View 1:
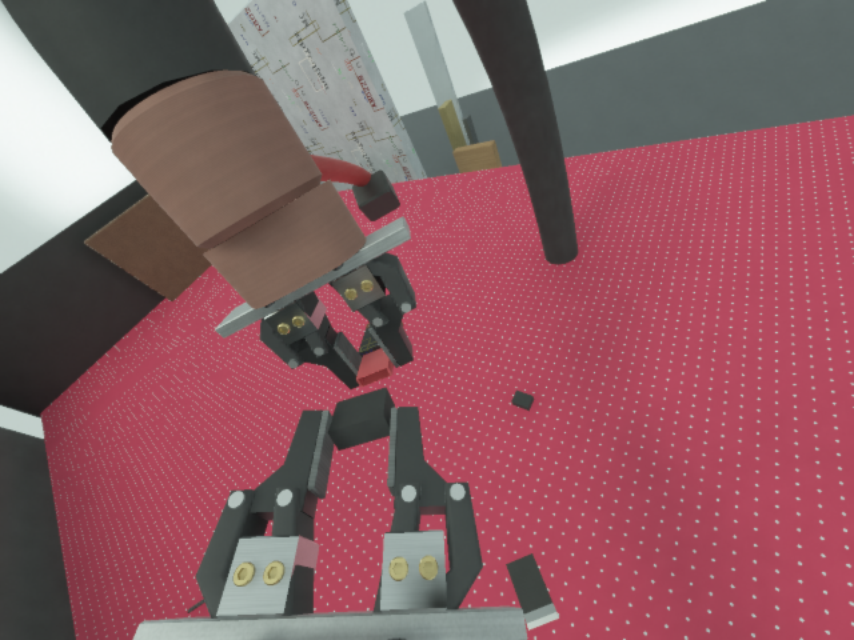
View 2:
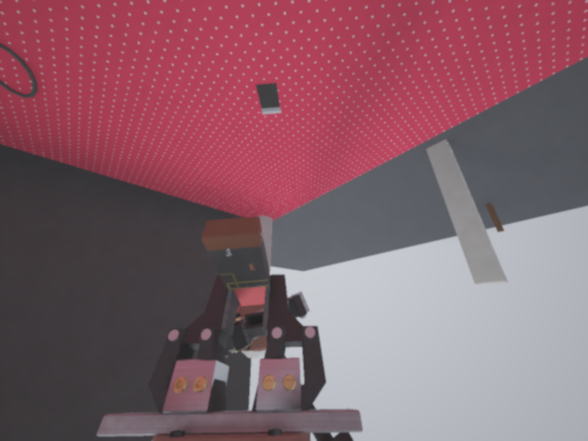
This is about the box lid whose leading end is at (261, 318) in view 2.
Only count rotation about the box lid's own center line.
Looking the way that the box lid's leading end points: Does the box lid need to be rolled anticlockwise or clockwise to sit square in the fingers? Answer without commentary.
Clockwise

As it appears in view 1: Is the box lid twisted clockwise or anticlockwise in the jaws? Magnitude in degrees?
16.6 degrees anticlockwise

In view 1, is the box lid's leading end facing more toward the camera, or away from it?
Away
